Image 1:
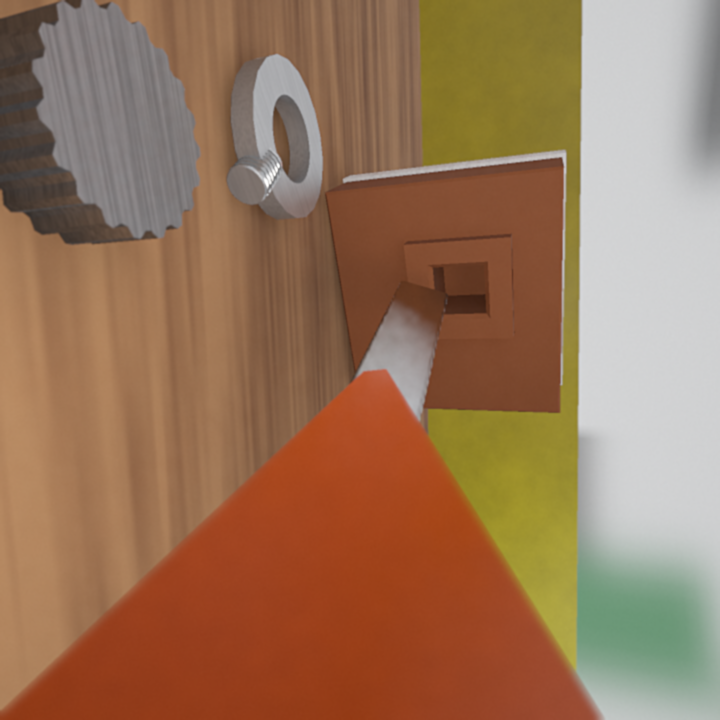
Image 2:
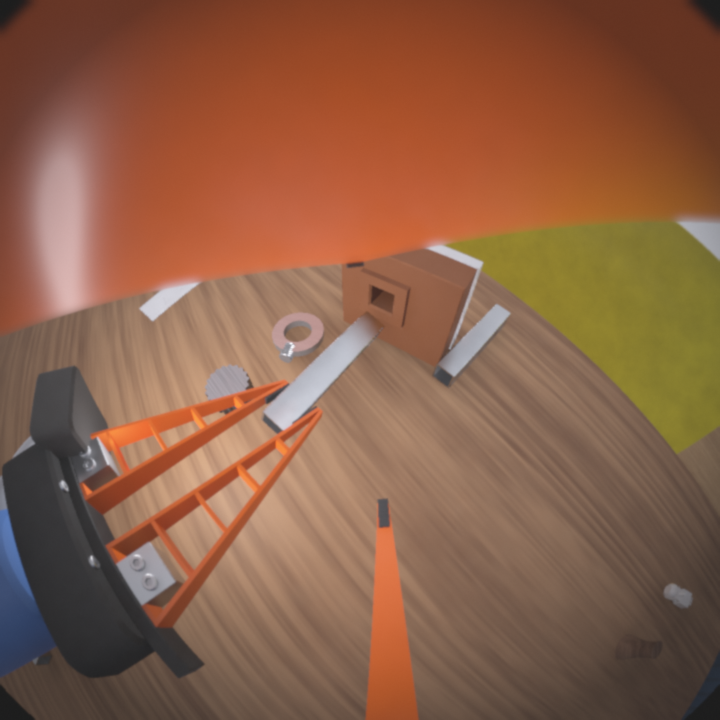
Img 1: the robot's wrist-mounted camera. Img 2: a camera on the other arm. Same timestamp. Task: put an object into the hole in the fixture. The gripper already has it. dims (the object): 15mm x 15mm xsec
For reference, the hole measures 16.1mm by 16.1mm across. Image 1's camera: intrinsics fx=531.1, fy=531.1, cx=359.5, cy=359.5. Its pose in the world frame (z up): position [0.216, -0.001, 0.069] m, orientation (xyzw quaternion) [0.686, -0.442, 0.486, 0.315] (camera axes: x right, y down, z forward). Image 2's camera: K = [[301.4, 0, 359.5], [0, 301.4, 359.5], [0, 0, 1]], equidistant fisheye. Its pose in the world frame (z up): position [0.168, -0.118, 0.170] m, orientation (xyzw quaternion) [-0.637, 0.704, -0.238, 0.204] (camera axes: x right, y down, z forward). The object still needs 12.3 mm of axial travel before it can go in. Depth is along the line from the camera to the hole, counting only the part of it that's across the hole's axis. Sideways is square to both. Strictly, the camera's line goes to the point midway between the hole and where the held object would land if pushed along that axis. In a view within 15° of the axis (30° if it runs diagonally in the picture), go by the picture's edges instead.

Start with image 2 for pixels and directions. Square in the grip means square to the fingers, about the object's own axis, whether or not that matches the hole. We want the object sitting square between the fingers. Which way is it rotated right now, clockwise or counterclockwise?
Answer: Right now it's rotated clockwise, by 21°.

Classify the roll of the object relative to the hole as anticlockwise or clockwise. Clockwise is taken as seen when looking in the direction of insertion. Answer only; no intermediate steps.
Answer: clockwise

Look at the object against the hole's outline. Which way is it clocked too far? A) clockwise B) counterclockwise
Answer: A

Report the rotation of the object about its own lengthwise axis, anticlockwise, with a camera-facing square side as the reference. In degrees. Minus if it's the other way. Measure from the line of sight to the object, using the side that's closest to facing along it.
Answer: +6

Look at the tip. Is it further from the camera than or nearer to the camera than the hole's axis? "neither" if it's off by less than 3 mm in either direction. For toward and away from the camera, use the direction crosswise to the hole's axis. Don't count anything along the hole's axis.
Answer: further

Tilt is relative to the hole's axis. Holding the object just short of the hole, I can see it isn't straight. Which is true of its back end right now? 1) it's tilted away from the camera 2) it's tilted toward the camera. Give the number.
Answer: 2
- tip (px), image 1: [417, 309]
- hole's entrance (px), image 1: [459, 291]
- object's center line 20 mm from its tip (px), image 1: [408, 334]
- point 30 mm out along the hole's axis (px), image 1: [443, 328]
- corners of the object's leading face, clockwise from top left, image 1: [400, 279], [448, 293], [434, 337], [388, 324]
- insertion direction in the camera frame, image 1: [0.30, -0.44, 0.85]
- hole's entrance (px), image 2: [381, 300]
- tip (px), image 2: [371, 324]
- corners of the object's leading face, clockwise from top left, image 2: [366, 310], [385, 326], [375, 338], [357, 323]
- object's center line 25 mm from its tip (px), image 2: [348, 348]
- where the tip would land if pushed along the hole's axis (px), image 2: [381, 313]
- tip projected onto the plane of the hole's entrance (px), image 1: [425, 295]

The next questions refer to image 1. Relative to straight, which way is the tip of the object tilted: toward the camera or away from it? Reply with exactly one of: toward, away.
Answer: away

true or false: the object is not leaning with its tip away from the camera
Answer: false
